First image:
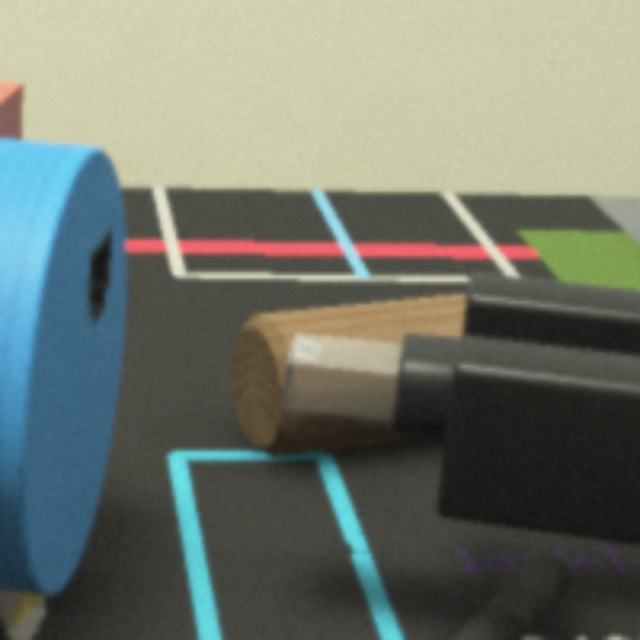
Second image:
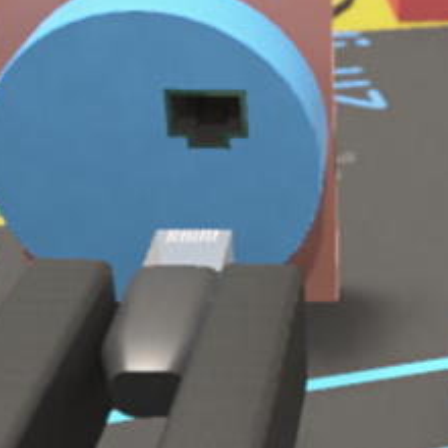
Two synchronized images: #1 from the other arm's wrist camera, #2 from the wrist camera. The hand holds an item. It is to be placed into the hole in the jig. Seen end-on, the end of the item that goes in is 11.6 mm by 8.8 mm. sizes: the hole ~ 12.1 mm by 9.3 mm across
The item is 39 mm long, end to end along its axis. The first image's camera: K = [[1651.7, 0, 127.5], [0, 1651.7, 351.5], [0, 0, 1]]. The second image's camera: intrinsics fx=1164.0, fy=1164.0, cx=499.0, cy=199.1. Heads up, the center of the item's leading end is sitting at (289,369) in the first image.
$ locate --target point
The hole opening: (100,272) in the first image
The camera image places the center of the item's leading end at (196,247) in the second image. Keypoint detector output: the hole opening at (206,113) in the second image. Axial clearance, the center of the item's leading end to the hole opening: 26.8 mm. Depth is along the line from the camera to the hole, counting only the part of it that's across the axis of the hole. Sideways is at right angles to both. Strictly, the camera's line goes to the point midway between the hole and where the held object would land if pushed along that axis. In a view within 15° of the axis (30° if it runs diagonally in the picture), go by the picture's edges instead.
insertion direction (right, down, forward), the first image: [-0.98, -0.11, 0.17]
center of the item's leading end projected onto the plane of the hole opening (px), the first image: (99,348)
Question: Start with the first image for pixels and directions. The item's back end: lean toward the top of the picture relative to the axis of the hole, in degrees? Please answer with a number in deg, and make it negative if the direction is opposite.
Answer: 0
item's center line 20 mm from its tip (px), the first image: (435,385)
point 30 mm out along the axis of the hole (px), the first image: (318,294)
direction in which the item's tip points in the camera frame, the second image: [-0.07, -0.46, 0.89]
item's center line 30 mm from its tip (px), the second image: (162,353)
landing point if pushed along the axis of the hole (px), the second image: (219,174)
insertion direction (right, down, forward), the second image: [-0.07, -0.46, 0.89]
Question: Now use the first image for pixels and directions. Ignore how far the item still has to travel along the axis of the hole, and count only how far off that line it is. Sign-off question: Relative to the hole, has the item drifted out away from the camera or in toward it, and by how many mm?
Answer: Out away from the camera, 6 mm
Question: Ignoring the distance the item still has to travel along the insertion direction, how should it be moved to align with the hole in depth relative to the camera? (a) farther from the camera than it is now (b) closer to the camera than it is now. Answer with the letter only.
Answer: b
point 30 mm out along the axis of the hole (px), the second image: (177,190)
